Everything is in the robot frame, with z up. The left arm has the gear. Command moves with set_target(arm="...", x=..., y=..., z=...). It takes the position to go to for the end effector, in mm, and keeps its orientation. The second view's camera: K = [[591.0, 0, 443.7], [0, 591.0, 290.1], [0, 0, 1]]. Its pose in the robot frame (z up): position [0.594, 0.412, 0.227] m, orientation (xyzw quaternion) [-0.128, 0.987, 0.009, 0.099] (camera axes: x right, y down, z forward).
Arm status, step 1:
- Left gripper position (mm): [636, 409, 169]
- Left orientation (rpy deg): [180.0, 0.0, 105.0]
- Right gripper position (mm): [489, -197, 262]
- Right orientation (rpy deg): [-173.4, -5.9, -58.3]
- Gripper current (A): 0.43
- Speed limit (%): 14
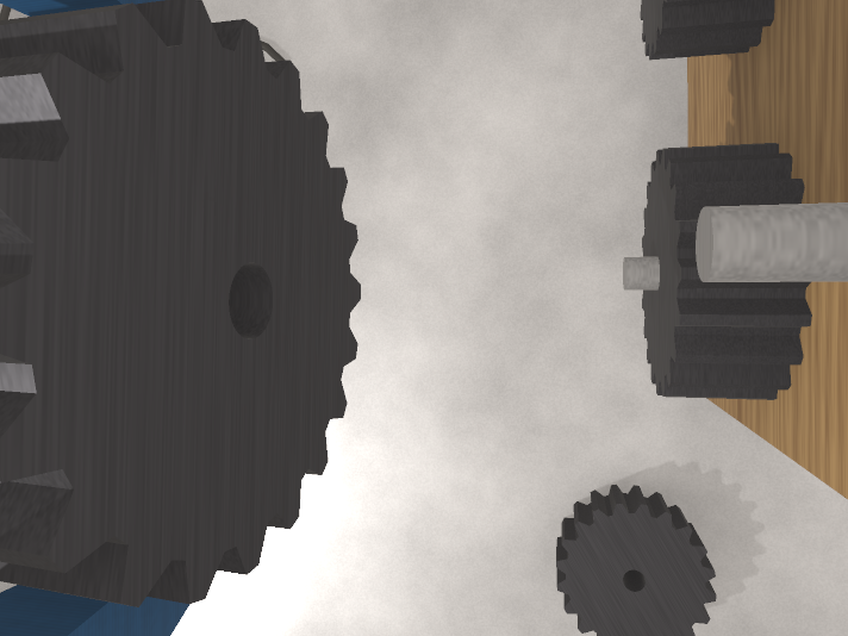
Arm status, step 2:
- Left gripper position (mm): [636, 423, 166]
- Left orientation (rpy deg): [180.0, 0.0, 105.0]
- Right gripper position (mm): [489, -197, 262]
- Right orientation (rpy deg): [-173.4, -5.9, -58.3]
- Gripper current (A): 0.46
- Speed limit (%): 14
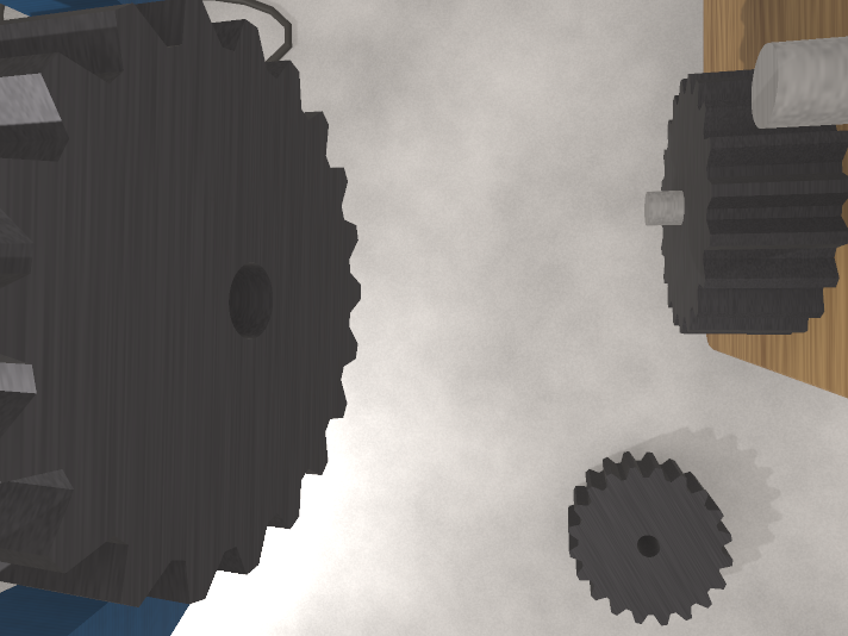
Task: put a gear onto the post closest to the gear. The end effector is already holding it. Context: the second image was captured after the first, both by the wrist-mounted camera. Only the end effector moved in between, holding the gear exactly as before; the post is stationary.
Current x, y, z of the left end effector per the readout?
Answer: [636, 423, 166]
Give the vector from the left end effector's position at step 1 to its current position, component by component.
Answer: [0, 14, -3]
